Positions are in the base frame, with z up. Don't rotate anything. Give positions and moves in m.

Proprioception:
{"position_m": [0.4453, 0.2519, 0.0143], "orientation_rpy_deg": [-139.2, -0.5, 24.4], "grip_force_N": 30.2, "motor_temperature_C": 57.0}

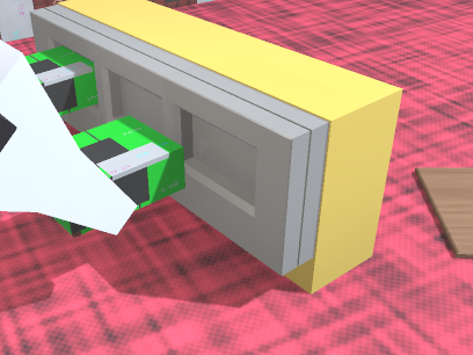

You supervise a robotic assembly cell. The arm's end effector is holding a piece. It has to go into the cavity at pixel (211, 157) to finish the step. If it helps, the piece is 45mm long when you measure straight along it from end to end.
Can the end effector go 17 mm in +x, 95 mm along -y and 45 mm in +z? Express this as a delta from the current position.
[0.0170, -0.0950, 0.0450]
